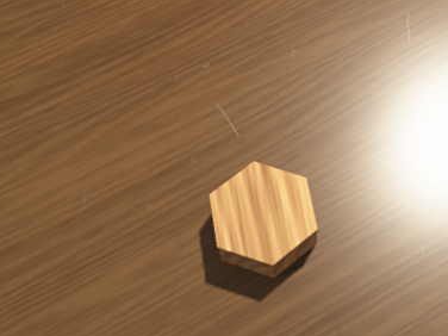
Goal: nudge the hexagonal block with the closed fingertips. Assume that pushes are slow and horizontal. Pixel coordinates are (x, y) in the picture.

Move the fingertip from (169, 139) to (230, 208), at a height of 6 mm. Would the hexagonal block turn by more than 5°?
Yes
